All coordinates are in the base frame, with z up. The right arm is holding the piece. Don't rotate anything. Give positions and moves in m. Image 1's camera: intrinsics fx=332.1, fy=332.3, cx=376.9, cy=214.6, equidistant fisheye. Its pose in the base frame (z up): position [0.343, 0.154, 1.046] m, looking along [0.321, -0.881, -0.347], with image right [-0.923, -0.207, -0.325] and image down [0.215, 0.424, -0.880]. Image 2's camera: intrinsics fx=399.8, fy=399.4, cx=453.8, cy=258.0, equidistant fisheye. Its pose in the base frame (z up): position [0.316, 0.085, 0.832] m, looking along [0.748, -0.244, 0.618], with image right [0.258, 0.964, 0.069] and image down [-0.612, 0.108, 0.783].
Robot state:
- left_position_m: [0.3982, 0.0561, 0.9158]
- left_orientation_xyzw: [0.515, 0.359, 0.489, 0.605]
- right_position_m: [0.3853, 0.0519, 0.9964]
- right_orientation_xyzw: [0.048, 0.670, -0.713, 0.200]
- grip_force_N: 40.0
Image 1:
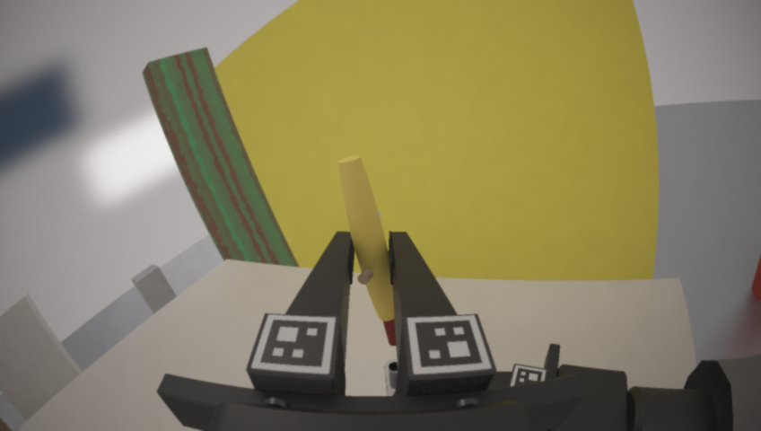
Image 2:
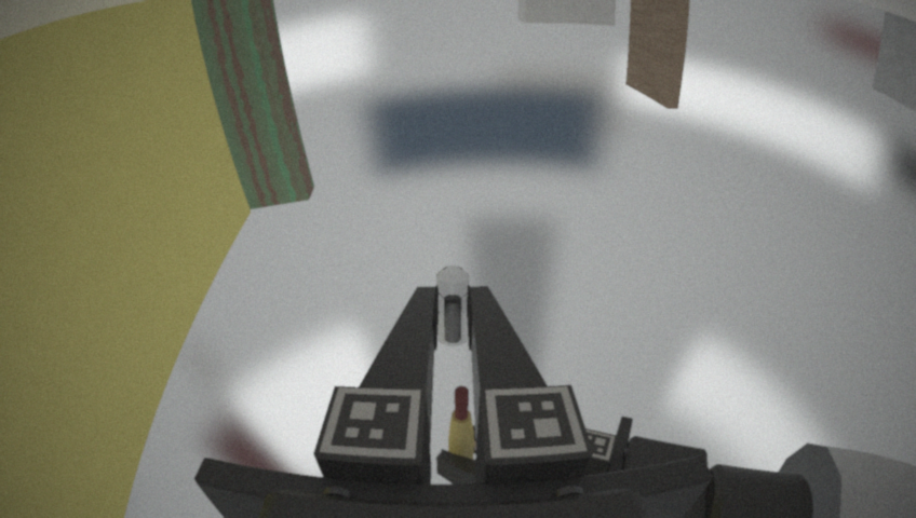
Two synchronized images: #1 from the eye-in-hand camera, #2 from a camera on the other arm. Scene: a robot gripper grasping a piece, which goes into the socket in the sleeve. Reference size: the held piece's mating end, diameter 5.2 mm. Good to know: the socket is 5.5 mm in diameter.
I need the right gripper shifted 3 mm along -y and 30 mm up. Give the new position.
[0.3853, 0.0489, 1.0264]
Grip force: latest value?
40.0 N
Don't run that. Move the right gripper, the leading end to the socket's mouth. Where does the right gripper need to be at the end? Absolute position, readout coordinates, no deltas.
[0.3925, 0.0482, 0.9765]
